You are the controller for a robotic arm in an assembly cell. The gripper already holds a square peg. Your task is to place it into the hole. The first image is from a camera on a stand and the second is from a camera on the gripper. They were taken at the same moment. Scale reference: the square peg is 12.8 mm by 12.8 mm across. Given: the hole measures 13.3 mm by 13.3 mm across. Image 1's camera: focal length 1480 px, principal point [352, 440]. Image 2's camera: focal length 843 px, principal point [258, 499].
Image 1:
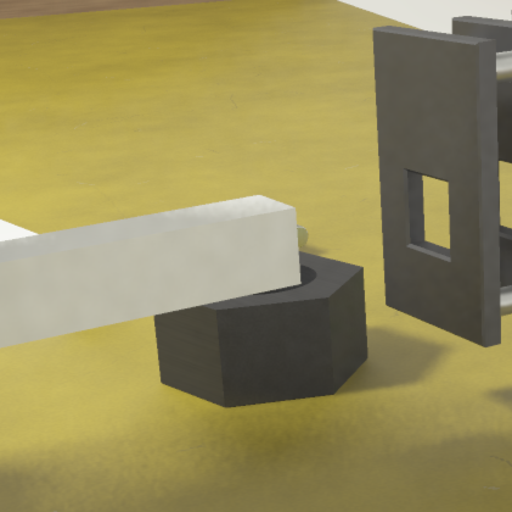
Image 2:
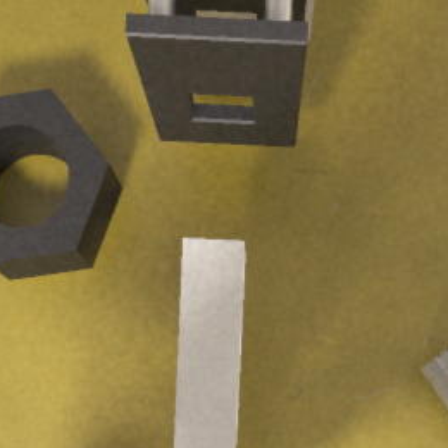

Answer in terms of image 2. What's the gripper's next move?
Move the square peg 0.8 mm away from the camera. Then push it straight in.
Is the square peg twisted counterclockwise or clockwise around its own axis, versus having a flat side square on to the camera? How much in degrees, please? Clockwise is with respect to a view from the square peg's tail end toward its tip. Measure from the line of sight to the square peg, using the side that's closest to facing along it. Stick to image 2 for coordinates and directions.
counterclockwise, 4°
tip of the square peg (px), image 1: [279, 238]
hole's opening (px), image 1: [426, 214]
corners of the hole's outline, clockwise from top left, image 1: [404, 171], [446, 183], [448, 258], [407, 244]
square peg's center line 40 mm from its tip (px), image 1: [53, 283]
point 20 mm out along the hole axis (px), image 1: [328, 233]
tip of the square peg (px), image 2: [215, 247]
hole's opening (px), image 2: [221, 109]
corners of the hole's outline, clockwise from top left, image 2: [188, 95], [252, 98], [253, 123], [193, 120]
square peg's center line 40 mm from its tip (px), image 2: [206, 432]
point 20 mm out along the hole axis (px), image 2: [217, 204]
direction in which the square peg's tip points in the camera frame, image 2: [0.05, -1.00, -0.05]
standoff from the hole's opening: 29.4 mm
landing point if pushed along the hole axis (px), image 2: [221, 108]
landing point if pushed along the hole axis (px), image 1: [426, 210]
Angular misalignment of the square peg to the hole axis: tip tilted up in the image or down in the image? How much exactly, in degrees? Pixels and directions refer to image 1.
0°
